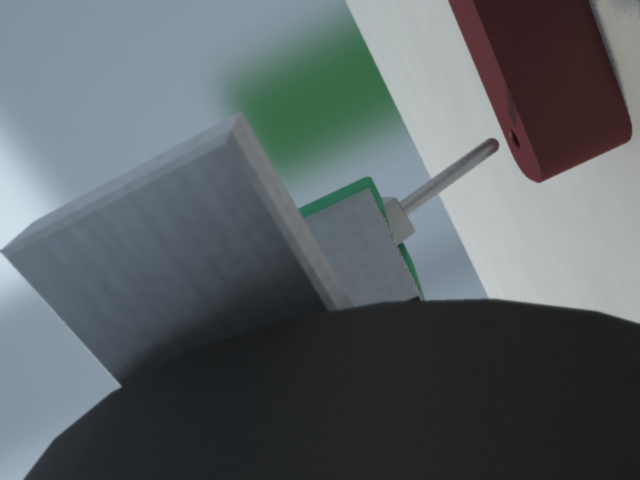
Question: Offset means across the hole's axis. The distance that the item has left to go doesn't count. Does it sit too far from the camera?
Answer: No.

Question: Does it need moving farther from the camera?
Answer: Yes.

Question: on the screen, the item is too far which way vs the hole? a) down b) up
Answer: b

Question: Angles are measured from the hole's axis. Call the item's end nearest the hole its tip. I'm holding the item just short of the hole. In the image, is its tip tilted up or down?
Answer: Up

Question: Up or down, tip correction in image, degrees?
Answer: Down 9°

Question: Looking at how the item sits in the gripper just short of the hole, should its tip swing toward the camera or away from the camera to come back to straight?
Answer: Its tip should swing 19° toward the camera.

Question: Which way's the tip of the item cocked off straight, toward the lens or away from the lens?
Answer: Away

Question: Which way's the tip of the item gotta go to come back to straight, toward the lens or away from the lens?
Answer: Toward
